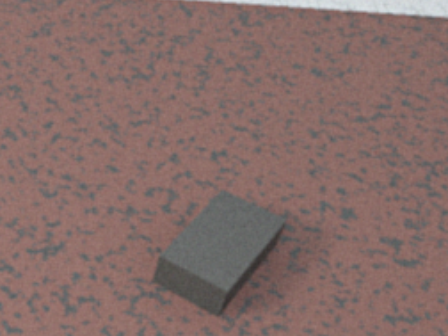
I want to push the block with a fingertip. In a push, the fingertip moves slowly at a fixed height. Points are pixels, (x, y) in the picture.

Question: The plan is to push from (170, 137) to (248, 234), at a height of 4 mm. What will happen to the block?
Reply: It slides, and turns clockwise by about 35° (seen from above).

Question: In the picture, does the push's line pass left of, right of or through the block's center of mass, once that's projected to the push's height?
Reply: Right of it

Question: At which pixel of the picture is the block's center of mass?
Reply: (220, 250)

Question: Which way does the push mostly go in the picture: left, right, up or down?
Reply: down
